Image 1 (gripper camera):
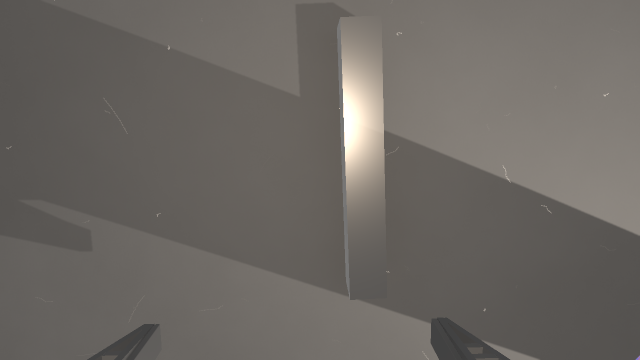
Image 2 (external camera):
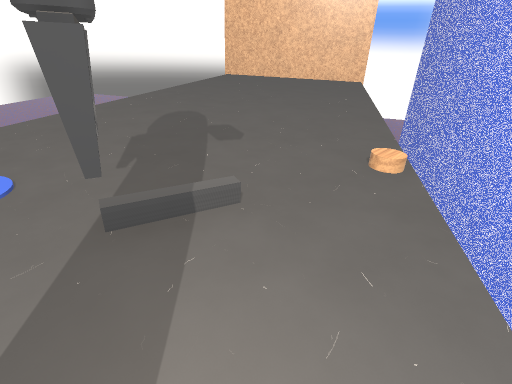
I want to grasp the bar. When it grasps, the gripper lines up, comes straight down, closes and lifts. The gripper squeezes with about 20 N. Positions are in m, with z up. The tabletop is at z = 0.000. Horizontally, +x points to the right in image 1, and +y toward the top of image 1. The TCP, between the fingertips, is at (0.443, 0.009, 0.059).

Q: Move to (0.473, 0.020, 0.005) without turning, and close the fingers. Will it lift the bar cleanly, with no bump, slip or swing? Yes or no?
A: Yes

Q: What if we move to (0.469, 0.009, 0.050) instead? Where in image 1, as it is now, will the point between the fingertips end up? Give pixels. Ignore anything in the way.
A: (357, 321)

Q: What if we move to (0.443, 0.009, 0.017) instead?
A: (299, 289)
